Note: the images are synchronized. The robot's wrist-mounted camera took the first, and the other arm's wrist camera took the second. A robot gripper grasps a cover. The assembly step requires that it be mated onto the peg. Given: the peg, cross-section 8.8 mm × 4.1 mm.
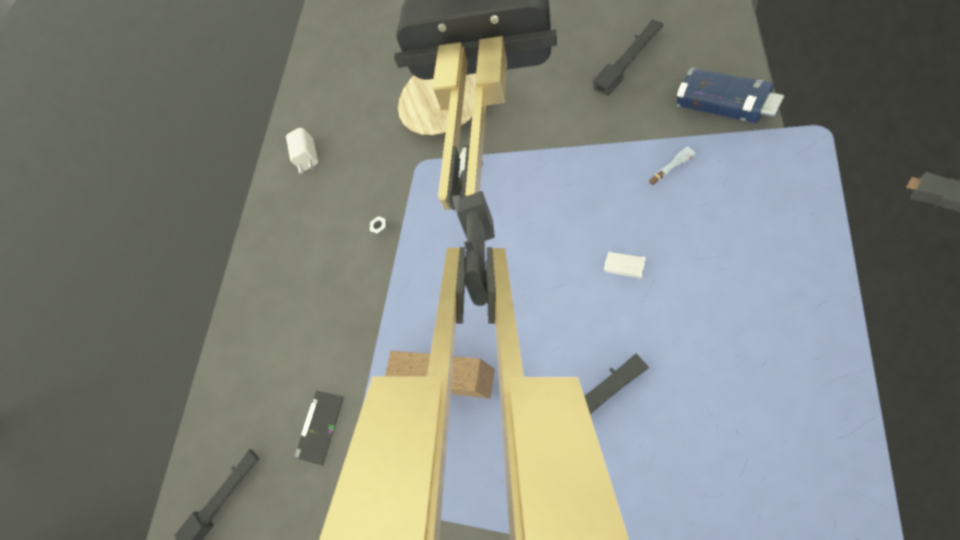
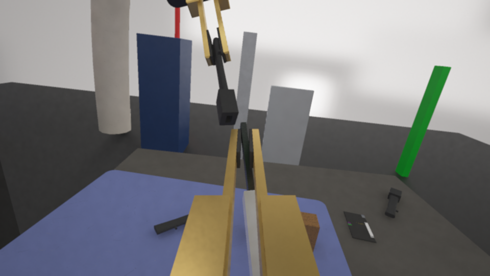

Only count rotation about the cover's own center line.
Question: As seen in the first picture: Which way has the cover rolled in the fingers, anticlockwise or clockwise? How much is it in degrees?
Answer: Anticlockwise, 20°
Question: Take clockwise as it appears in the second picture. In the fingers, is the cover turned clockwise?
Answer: Yes
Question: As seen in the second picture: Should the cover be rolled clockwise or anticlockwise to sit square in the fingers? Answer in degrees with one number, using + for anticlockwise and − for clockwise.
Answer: 20
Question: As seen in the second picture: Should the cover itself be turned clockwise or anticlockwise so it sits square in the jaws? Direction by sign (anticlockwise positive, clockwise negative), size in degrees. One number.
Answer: 20
